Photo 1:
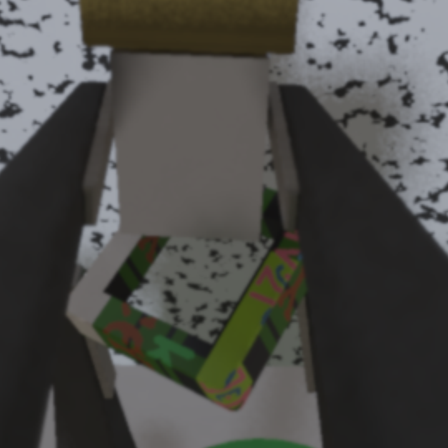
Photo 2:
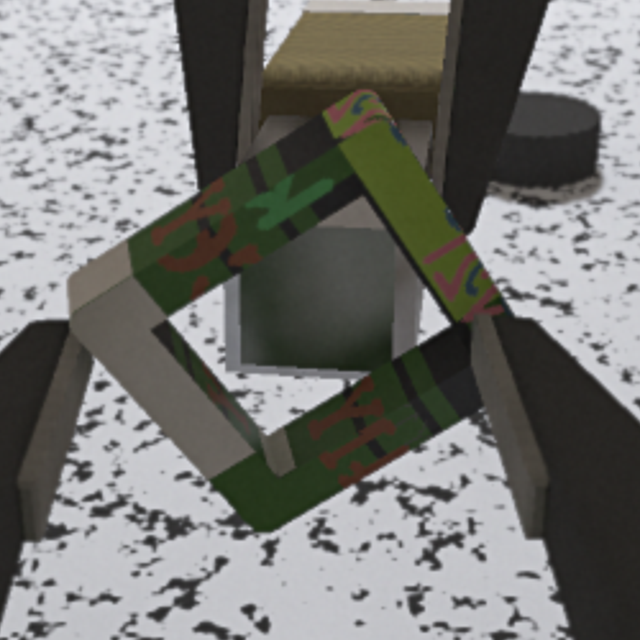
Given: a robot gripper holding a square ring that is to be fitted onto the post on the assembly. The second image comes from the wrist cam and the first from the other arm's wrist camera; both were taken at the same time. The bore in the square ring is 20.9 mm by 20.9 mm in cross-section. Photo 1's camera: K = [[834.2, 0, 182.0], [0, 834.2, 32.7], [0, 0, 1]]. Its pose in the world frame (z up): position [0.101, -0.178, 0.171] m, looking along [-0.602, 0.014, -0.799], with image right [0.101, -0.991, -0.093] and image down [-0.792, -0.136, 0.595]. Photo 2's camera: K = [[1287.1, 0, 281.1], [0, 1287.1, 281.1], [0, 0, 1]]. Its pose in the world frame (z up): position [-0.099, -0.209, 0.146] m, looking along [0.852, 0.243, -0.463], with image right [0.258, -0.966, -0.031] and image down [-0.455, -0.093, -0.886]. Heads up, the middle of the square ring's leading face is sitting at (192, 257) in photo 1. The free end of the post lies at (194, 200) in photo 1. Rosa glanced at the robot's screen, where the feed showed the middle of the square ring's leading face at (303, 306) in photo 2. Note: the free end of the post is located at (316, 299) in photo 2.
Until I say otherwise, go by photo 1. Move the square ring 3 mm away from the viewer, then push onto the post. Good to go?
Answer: No. Swing the square ring's rear end 19.3° to the left and 8.4° toward the viewer, pivoting on its leading end. Turn it 31.3° clockwise, as seen from its rear end. Then make that move, and slide it straight on.
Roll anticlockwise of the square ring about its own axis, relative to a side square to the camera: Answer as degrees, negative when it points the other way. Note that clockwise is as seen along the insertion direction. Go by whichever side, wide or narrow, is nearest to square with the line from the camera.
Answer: -31.1
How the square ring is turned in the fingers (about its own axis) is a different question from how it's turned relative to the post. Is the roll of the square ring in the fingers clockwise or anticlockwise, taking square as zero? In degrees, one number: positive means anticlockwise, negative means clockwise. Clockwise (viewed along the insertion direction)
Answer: 31.1
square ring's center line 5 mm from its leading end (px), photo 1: (203, 276)
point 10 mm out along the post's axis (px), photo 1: (194, 248)
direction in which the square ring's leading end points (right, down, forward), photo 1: [-0.34, -0.73, -0.60]
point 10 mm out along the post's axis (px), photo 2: (302, 342)
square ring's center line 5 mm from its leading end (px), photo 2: (314, 336)
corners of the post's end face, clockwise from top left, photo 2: (238, 222), (396, 229), (392, 373), (240, 364)
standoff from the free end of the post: 9 mm
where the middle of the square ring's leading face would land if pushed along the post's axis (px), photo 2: (315, 270)
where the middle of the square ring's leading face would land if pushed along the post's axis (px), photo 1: (192, 214)
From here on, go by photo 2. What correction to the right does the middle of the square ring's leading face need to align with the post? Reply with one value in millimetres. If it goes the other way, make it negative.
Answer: 1
